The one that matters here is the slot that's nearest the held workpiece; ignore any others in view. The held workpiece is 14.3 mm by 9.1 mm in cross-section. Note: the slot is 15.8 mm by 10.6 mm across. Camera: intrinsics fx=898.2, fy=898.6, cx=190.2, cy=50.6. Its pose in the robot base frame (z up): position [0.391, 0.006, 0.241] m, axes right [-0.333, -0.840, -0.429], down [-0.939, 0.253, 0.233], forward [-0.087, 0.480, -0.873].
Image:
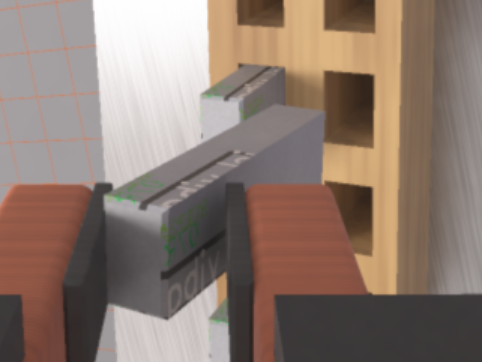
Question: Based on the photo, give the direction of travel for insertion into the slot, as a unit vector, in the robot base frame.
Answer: [0.00, 0.00, -1.00]

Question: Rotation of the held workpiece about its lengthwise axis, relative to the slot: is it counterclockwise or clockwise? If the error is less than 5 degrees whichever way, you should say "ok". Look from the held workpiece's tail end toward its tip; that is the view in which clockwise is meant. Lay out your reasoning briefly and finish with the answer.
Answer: Across its tip, its midline runs from (298, 183) to (301, 110)
Matched to the slot, that would run from (299, 183) to (300, 110)
So it's rolled about 1° clockwise
Final answer: ok

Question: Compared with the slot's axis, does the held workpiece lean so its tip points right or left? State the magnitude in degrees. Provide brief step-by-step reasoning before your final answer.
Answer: Tip at (299, 147)
50 mm back along its center line: (147, 249)
If it were straight, that would be at (168, 279)
The difference has a component of 22.1 px left
At about 7.37 px/mm, that's 22.1 / 7.37 = 3.0 mm
Its tail end leans asin(3.0 / 50) = 3° that way, so its tip points right
Final answer: 3 degrees right

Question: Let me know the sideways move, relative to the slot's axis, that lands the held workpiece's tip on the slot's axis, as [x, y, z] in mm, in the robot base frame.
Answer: [-2.8, 1.5, 0.0]

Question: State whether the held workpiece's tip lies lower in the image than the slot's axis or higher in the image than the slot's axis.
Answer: higher

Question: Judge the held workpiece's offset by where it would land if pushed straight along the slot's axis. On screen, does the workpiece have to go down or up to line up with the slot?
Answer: Down

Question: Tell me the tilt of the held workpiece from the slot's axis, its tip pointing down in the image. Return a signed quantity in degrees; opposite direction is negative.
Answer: 4

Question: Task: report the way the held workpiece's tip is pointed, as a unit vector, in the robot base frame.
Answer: [-0.08, -0.03, -1.00]

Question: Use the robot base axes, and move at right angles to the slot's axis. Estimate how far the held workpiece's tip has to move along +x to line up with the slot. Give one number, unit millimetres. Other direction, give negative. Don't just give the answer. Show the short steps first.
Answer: Move right ≈ -0.4 mm, along [-0.37, -0.93, 0.00]
Move down in the image ≈ 3.1 mm, along [-0.93, 0.37, 0.00]
x: -0.4 × -0.37 + 3.1 × -0.93 = -2.7 mm
Final answer: -2.7
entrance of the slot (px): (348, 109)
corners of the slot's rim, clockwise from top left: (323, 70), (374, 74), (373, 148), (323, 142)
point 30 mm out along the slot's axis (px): (301, 158)
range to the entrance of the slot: 18.7 cm
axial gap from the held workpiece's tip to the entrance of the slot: 32.4 mm
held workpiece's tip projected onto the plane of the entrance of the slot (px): (351, 95)
